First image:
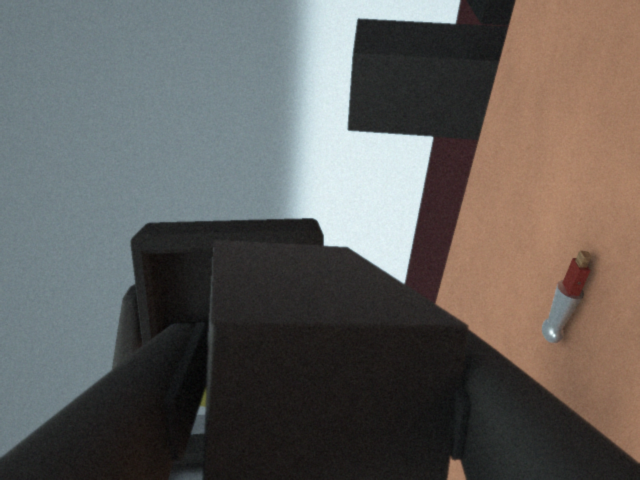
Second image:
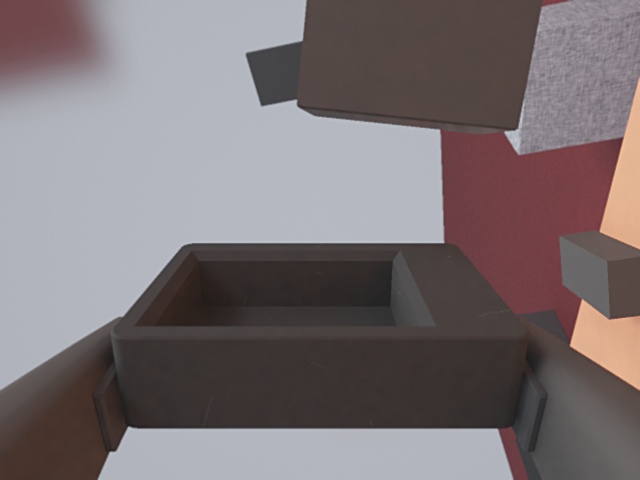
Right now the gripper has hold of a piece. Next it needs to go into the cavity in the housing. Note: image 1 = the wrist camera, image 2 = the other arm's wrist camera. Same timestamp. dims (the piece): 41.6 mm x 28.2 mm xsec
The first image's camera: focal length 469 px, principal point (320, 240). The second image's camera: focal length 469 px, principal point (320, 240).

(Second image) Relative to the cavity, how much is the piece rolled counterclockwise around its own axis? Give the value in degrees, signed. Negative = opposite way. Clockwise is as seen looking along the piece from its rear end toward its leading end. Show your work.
Across its leading end, its midline runs from (307, 112) to (495, 132)
Matched to the cavity, that would run from (306, 112) to (492, 132)
So it's rolled about 6° clockwise
Answer: -6
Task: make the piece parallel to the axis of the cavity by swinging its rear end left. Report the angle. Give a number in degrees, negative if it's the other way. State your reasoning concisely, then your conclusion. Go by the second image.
Leading end at (400, 122)
20 mm back along its center line: (413, 24)
If it were straight, that would be at (405, 21)
The difference has a component of 9.9 px right
At about 4.89 px/mm, that's 9.9 / 4.89 = 2.0 mm
Its rear end leans asin(2.0 / 20) = 6° that way, so its leading end points left
Answer: 6
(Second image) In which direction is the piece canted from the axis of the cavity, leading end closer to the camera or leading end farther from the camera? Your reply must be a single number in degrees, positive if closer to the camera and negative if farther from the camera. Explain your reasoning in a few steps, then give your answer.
Leading end at (400, 122)
20 mm back along its center line: (413, 24)
If it were straight, that would be at (405, 21)
The difference has a component of 2.0 px farther from the camera
At about 0.83 px/mm, that's 2.0 / 0.83 = 2.4 mm
Its rear end leans asin(2.4 / 20) = 7° that way, so its leading end points closer to the camera
Answer: 7
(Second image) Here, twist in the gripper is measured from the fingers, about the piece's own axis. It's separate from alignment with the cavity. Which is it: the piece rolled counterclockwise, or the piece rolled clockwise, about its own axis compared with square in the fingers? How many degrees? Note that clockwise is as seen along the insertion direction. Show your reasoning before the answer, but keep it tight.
Across its leading end, its midline runs from (307, 112) to (495, 132)
Square in the fingers, that would run from (307, 112) to (493, 132)
So it's rolled about 5° clockwise
Answer: Clockwise, 5°
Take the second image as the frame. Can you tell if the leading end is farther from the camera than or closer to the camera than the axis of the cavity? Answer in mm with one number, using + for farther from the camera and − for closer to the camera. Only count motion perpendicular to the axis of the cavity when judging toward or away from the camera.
16.2
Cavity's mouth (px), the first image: (216, 295)
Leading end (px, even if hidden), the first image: (279, 287)
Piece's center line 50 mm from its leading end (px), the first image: (309, 348)
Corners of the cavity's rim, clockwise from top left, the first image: (147, 255), (277, 250), (280, 333), (156, 339)
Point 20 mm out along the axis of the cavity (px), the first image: (210, 318)
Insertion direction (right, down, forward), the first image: [-0.11, -0.28, 0.95]
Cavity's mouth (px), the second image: (291, 281)
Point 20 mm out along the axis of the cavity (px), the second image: (289, 187)
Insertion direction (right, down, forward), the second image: [0.00, 0.95, 0.32]
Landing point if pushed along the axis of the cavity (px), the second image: (393, 256)
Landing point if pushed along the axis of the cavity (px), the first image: (277, 256)
